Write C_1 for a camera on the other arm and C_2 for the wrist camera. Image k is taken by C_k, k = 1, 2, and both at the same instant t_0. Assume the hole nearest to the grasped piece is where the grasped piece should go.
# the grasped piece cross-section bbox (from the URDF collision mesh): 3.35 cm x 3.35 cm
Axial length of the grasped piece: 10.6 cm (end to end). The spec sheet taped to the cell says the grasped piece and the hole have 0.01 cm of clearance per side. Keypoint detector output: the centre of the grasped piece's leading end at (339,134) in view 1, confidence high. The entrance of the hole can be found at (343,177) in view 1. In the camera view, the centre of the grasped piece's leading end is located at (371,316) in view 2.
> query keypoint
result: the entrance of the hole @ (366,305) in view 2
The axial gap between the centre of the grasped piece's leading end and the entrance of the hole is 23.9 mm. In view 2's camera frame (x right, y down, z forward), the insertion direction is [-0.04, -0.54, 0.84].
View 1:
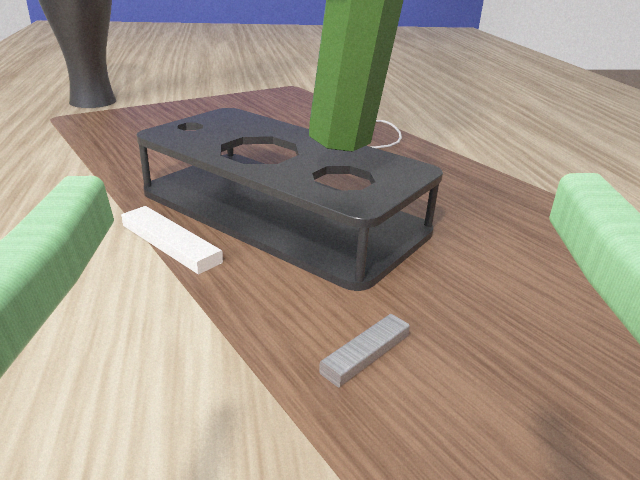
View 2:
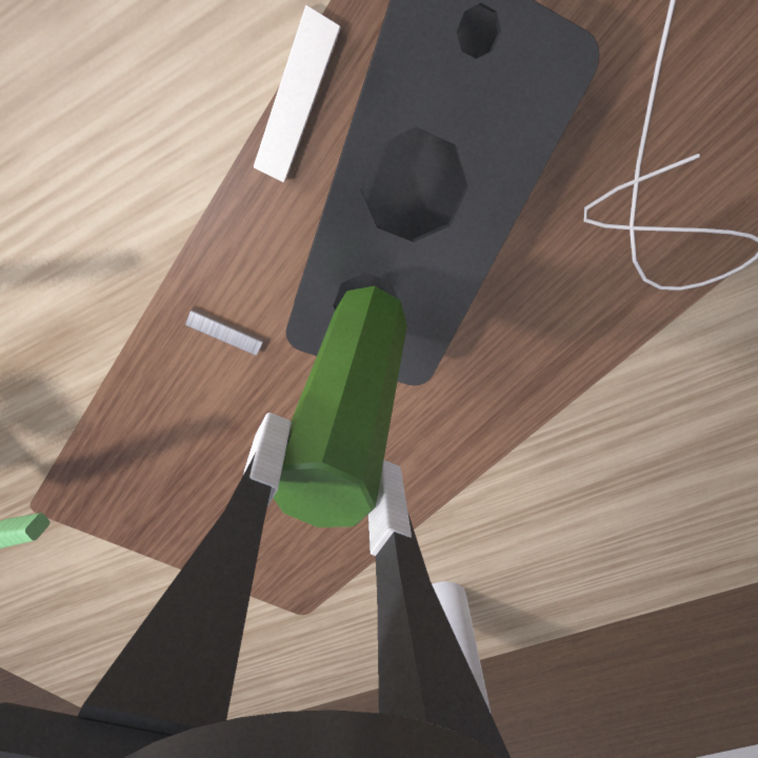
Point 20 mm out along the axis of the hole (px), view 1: (345,143)
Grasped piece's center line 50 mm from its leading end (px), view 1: (355,45)
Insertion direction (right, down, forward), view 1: [-0.04, 0.87, 0.49]
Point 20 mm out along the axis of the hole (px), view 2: (367,321)
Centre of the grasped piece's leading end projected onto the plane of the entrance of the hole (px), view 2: (370,297)
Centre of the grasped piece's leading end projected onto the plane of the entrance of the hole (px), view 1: (336,175)
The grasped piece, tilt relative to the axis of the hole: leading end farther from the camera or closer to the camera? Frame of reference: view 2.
Closer
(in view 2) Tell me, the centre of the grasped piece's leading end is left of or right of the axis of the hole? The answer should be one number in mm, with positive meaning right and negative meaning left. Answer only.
2.0
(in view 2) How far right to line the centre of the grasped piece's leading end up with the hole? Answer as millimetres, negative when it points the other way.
-2.0
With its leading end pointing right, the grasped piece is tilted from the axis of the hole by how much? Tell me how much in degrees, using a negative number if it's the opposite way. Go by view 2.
10.5
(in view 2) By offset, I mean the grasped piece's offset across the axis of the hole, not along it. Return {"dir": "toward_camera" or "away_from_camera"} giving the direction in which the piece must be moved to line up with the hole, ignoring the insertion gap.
{"dir": "away_from_camera"}
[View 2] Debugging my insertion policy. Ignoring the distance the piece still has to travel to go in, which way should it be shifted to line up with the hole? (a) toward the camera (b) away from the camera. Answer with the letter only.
b
